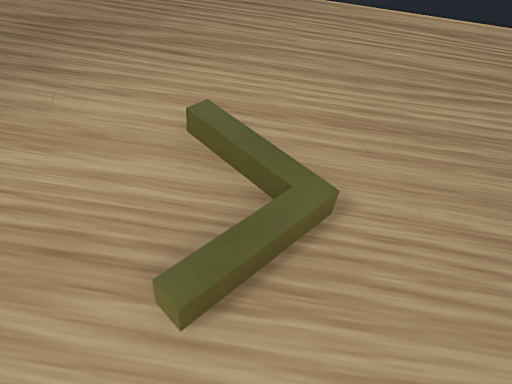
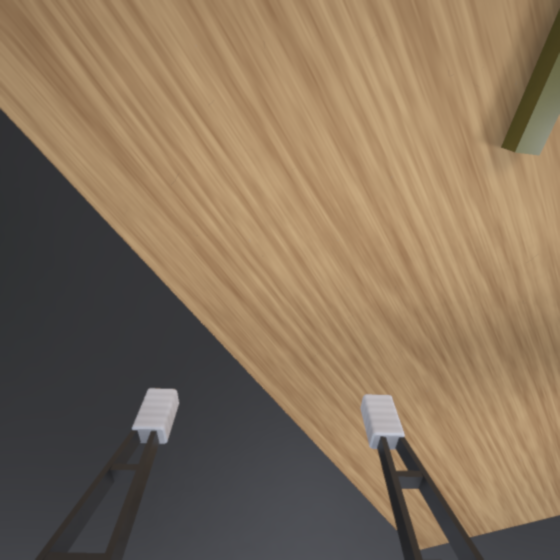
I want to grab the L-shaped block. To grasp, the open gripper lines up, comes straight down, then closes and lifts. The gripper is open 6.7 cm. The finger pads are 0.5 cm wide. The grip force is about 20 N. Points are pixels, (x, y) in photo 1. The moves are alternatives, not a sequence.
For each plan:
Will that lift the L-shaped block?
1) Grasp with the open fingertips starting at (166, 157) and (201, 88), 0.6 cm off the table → No.
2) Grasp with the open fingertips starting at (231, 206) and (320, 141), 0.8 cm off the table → Yes.
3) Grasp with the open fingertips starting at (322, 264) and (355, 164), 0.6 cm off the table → No.
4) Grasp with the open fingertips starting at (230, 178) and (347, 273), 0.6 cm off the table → Yes.
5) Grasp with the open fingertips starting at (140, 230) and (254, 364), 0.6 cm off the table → Yes.
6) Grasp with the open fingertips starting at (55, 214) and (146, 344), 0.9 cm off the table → No.
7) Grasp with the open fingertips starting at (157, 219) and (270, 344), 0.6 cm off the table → Yes.
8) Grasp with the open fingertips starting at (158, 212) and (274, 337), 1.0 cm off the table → Yes.
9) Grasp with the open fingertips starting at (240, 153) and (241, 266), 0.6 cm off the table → No.
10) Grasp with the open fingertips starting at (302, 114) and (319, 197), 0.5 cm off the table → No.
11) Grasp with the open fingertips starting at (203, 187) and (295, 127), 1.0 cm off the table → Yes.
